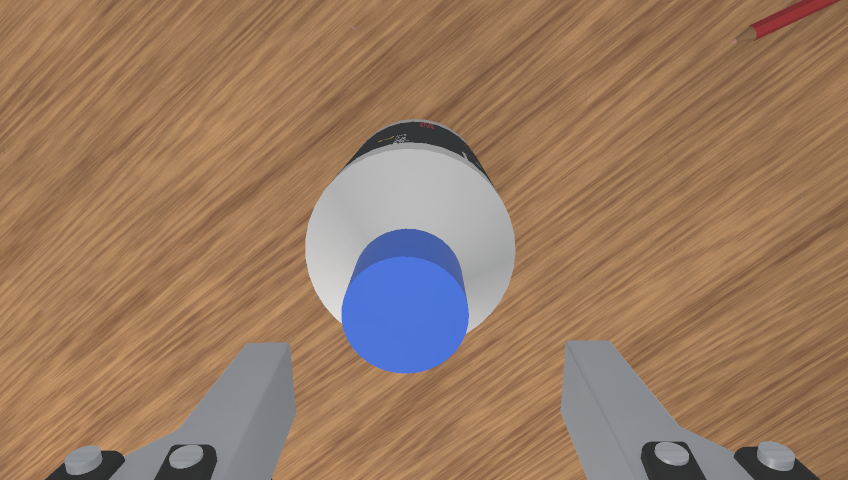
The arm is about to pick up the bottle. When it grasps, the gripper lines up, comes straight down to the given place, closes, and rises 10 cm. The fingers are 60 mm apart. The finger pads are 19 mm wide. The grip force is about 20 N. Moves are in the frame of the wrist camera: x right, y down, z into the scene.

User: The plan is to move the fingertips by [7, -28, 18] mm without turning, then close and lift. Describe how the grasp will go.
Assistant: It's held firmly, and lifts cleanly.

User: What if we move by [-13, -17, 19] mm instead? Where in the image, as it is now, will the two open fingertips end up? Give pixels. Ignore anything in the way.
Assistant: [260, 293] and [494, 291]

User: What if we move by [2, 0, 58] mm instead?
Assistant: [340, 334] and [523, 333]

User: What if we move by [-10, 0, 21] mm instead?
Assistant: [273, 359] and [503, 357]

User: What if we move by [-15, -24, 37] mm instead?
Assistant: [272, 264] and [478, 262]

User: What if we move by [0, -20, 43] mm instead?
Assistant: [327, 276] and [526, 274]

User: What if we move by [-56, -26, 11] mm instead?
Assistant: [75, 261] and [321, 259]

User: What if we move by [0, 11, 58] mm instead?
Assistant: [335, 369] and [518, 368]

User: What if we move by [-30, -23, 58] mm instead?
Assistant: [245, 264] and [427, 263]
